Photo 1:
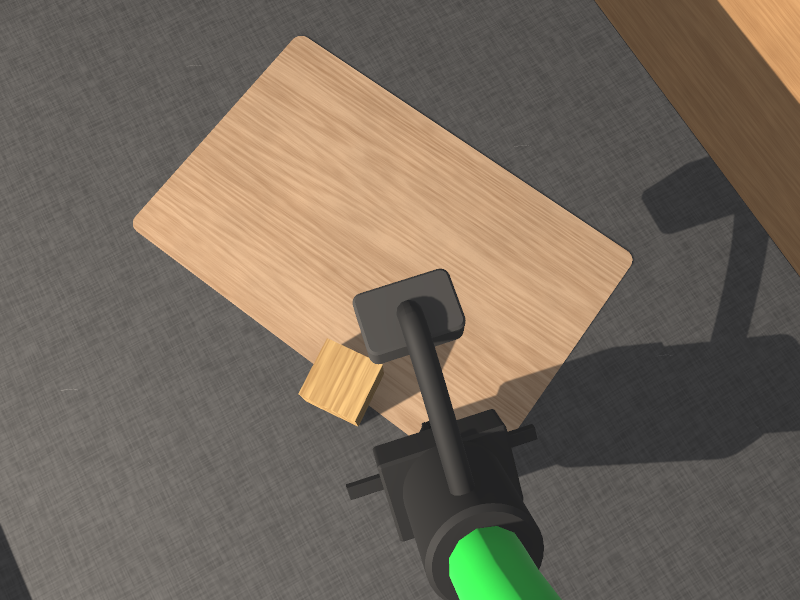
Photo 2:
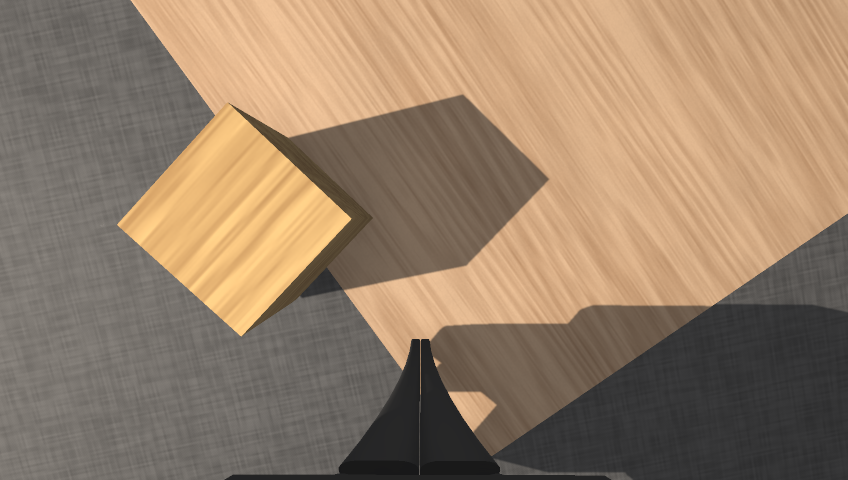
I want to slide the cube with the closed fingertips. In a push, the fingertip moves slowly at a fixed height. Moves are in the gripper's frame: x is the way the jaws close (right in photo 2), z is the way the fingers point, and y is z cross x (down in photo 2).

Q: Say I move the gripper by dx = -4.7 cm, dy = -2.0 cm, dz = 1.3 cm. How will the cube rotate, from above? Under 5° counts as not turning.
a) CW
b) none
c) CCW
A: a
